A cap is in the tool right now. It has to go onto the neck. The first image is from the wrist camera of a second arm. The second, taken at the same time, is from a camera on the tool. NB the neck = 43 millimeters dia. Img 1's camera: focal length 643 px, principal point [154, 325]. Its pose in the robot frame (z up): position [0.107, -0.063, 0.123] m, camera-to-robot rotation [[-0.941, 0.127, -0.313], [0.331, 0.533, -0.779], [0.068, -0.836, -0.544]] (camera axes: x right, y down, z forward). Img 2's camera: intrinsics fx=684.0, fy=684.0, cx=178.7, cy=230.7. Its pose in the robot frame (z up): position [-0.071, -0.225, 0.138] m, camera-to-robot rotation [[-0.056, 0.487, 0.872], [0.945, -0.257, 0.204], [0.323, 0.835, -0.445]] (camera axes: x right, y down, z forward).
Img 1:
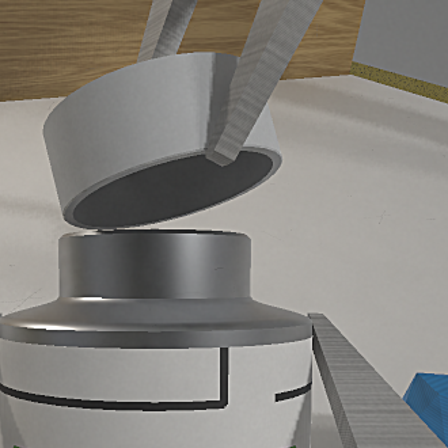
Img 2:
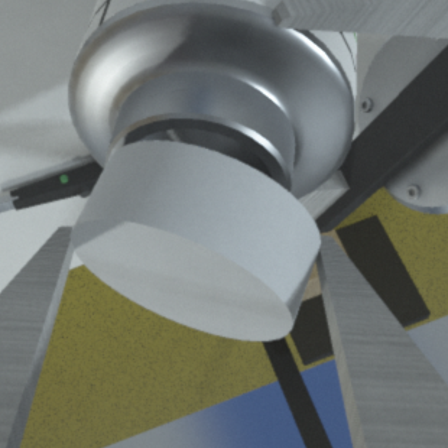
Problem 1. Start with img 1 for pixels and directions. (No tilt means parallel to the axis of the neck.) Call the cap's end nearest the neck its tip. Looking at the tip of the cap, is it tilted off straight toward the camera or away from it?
Toward
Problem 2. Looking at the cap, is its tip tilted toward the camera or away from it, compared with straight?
toward
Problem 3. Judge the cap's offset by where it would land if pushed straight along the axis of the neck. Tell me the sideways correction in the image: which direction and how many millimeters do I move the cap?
Left, 4.0 mm
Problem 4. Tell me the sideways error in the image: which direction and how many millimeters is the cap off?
Right, 4.0 mm
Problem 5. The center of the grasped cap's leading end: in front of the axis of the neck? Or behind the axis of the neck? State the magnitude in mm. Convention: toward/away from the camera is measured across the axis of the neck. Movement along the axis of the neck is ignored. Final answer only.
in front, 3.2 mm
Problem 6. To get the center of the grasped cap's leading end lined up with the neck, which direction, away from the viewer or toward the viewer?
away
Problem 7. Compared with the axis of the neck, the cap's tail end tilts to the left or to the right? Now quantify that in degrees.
left, 14.1°
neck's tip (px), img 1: [154, 236]
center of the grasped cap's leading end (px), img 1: [172, 193]
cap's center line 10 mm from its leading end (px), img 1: [161, 150]
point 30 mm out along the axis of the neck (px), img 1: [154, 100]
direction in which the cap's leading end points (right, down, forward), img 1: [0.24, 0.97, -0.07]
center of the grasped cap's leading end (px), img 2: [210, 211]
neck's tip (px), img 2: [196, 183]
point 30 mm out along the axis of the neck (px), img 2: [174, 296]
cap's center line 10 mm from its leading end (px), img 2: [193, 250]
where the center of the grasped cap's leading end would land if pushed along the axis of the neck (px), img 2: [216, 179]
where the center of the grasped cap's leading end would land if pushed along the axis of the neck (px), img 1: [172, 235]
